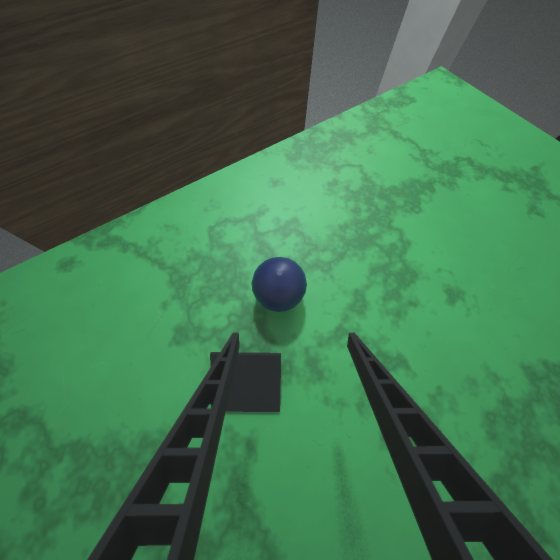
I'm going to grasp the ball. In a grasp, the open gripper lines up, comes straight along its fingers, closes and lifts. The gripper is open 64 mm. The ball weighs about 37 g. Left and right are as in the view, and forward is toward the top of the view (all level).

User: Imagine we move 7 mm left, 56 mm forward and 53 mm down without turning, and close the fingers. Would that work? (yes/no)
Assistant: yes

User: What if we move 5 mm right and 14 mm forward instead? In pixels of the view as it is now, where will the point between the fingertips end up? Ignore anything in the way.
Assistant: [300, 315]

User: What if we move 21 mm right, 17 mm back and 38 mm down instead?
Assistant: [321, 372]
